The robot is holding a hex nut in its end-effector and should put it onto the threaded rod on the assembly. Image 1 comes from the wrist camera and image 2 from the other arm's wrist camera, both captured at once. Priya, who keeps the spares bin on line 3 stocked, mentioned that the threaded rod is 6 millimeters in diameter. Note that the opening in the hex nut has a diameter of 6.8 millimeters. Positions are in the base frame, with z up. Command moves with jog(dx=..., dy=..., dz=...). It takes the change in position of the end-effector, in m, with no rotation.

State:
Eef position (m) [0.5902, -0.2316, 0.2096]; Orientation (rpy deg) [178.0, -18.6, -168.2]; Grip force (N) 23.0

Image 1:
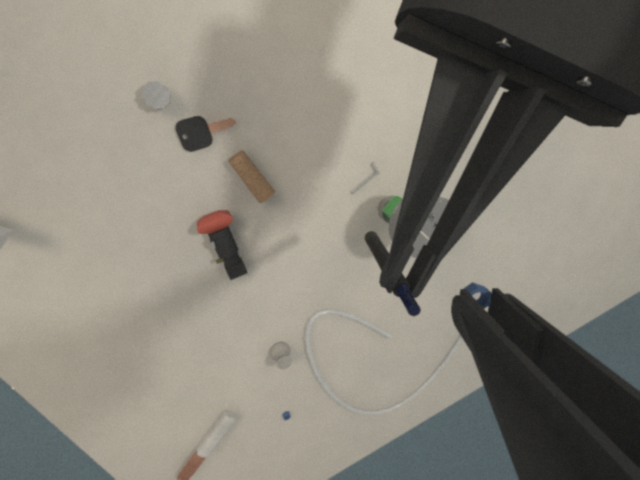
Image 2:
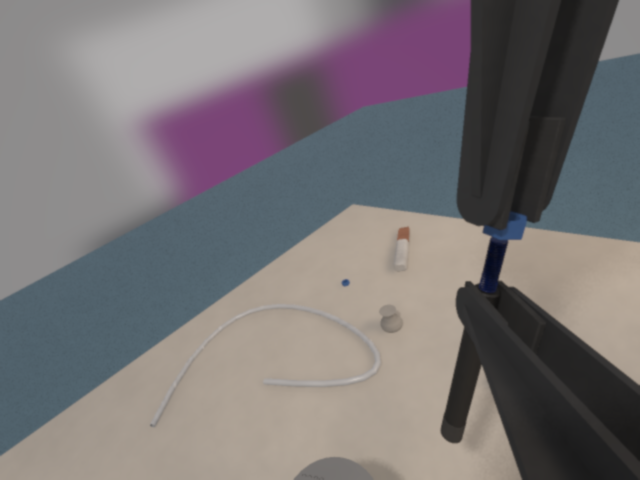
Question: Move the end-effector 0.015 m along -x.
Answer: jog(dx=-0.0150, dy=0.0000, dz=0.0000)
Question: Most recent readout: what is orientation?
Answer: [178.0, -18.6, -168.2]
